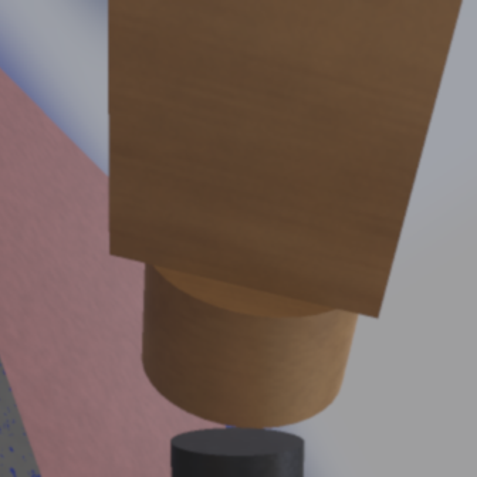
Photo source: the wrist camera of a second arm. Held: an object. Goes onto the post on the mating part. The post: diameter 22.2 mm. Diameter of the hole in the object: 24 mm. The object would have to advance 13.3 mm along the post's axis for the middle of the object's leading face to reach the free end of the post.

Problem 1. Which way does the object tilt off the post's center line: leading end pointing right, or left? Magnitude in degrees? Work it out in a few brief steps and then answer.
Leading end at (245, 362)
50 mm back along its center line: (287, 54)
If it were straight, that would be at (250, 40)
The difference has a component of 33.4 px right
At about 7.25 px/mm, that's 33.4 / 7.25 = 4.6 mm
Its rear end leans asin(4.6 / 50) = 5° that way, so its leading end points left
Answer: 5 degrees left
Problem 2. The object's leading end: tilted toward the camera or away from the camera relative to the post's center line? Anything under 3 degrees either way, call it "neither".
away
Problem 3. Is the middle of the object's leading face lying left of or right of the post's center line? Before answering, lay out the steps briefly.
Leading end at (245, 362), post at (238, 440)
Gap along the axis ≈ 13.3 mm
Pushed straight on, it lands at (244, 441)
Its miss has a component of 5.3 px right
Scale that way ≈ 6.03 px/mm
Offset = 5.3 / 6.03 = 0.9 mm
Answer: right
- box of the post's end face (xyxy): [171, 427, 304, 455]
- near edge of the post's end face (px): (238, 455)
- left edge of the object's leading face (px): (141, 352)
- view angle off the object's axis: 52 degrees
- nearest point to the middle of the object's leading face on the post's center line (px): (239, 362)
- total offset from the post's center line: 1.0 mm
